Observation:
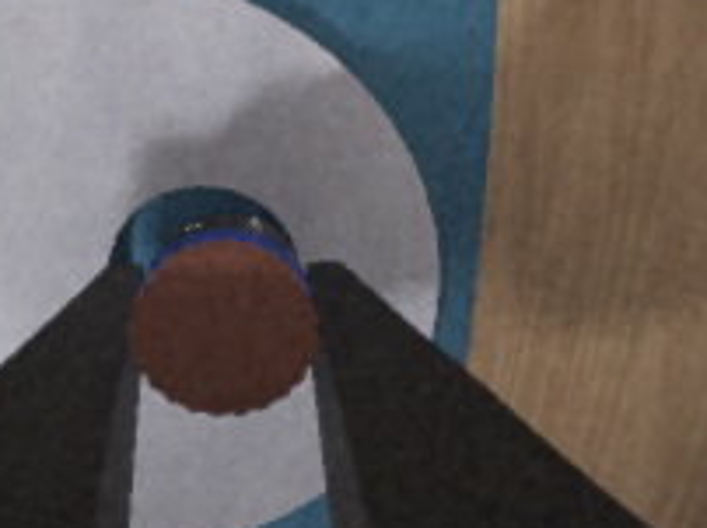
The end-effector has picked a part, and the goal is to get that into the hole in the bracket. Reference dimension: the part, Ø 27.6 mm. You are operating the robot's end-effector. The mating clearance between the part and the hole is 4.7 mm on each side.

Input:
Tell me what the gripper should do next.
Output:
Tilt the part's back end 4 degrees toward the bottom of the picture, pivoting on its leading end. Shift the part 4.4 mm to the left. Then push it straight in.

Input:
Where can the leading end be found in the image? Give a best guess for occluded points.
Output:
(226, 276)

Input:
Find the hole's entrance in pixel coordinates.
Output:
(203, 273)

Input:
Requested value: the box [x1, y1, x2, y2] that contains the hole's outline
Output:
[108, 186, 299, 356]

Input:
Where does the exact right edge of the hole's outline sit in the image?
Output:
(299, 272)

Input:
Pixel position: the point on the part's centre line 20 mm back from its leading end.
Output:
(225, 297)

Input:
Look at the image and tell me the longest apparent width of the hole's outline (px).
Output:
191

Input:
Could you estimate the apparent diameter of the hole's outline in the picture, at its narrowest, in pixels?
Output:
169

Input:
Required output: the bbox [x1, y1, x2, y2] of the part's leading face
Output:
[164, 220, 288, 331]

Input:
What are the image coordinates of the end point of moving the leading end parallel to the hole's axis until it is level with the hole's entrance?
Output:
(226, 273)
